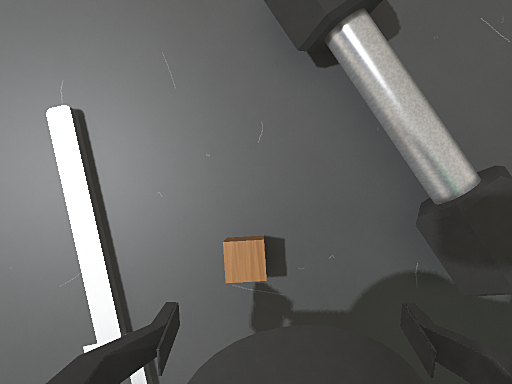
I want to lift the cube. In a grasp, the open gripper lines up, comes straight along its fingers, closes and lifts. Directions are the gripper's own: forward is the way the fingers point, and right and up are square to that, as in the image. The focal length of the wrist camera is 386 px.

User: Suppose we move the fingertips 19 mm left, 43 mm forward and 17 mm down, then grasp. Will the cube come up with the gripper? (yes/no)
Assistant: no

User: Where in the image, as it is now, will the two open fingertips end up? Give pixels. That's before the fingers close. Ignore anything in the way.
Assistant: (162, 296) and (332, 296)

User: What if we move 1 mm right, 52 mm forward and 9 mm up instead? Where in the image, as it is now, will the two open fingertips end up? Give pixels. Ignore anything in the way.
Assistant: (200, 243) and (369, 243)

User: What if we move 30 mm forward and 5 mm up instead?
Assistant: (192, 270) and (380, 270)

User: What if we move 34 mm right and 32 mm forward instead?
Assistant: (262, 277) and (448, 277)

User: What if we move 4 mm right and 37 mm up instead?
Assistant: (183, 228) and (418, 227)
